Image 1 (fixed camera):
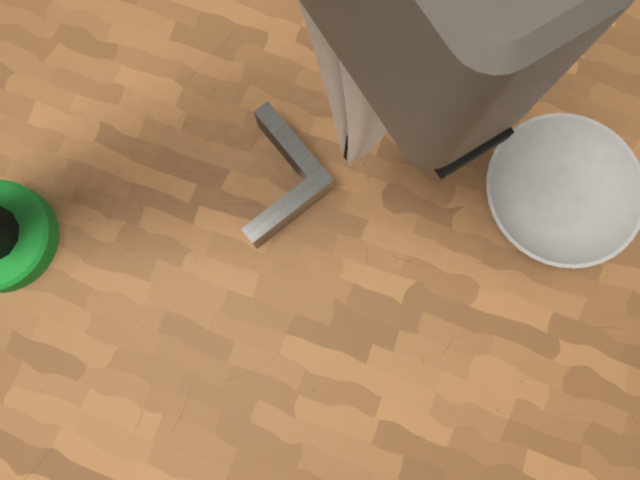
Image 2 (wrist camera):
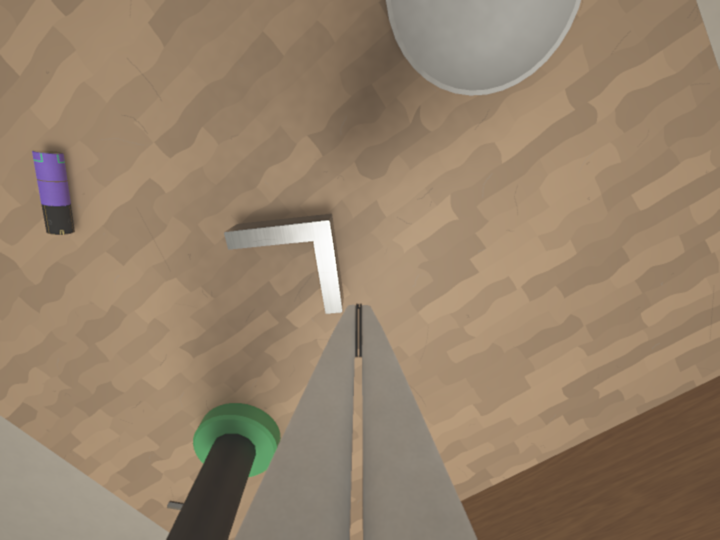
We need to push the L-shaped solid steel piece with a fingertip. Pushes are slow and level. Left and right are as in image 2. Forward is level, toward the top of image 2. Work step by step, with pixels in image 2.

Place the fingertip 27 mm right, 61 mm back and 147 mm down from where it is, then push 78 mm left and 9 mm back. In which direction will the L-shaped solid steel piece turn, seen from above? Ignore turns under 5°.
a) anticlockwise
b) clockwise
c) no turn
Center of mass: [303, 249]
Path: [389, 295] to [303, 304]
Looking along the push, its line passes 52 mm left of the center of mass.
Pushing on the left turns it clockwise.
Answer: b
